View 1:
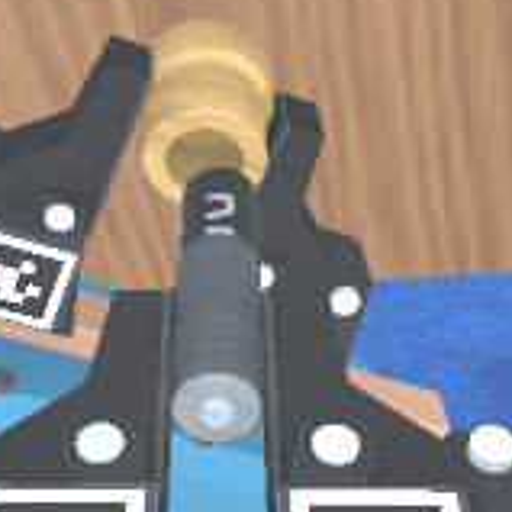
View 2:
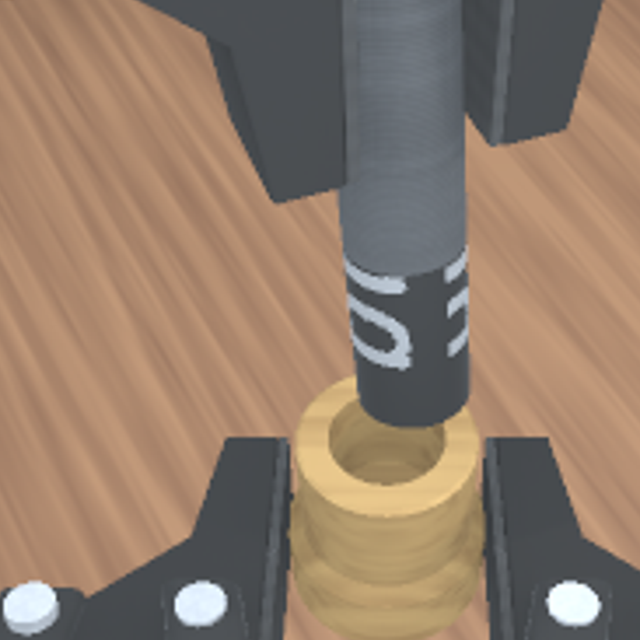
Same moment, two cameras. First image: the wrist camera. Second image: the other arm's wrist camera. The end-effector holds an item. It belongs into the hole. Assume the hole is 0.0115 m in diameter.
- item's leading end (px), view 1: [220, 198]
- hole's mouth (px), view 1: [204, 161]
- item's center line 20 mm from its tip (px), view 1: [218, 280]
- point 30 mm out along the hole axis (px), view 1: [201, 307]
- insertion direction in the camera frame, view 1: [0.02, -0.64, 0.77]
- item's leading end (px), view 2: [413, 392]
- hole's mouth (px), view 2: [386, 437]
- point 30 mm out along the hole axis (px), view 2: [386, 205]
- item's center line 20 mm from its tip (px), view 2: [402, 214]
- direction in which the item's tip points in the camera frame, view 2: [0.06, 0.76, 0.65]
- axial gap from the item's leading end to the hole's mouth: 7 mm
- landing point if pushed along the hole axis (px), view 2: [412, 438]
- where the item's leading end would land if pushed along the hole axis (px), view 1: [220, 167]
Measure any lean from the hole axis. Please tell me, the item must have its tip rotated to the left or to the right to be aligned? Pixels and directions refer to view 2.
To the left.
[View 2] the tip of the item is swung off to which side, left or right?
right
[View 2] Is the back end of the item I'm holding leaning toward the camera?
No.
